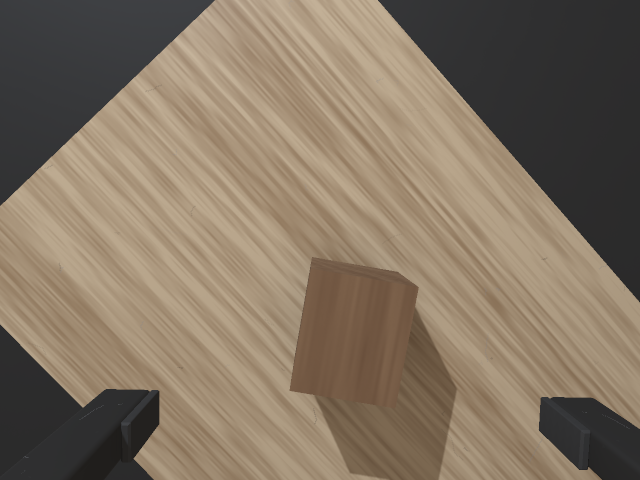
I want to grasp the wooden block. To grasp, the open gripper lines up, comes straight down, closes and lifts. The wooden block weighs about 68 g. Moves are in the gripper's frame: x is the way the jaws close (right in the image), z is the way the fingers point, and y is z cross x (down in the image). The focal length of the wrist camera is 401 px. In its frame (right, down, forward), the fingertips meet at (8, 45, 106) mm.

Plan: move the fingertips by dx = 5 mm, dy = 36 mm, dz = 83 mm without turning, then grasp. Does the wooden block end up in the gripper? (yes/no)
no
